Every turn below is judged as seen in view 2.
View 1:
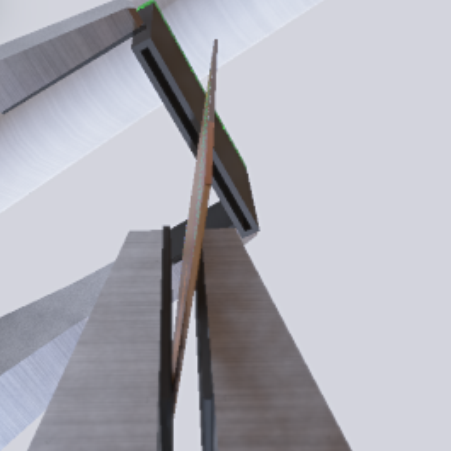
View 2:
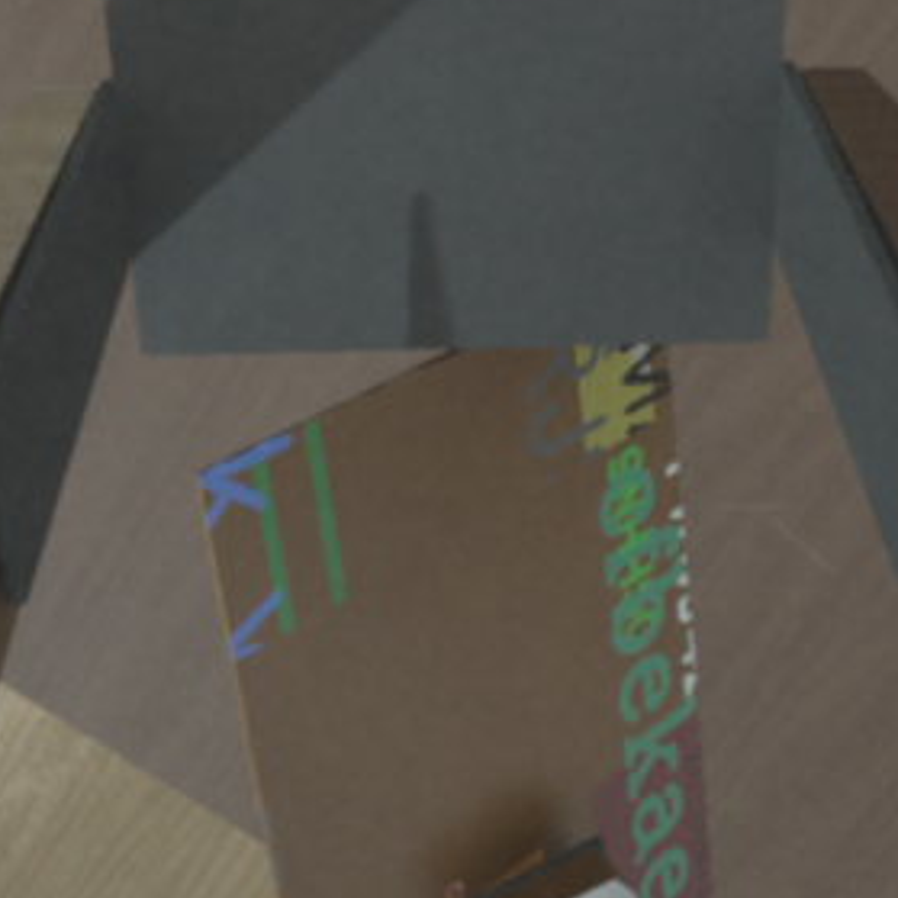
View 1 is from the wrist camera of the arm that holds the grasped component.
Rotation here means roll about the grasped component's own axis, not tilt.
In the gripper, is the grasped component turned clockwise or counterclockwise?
counterclockwise
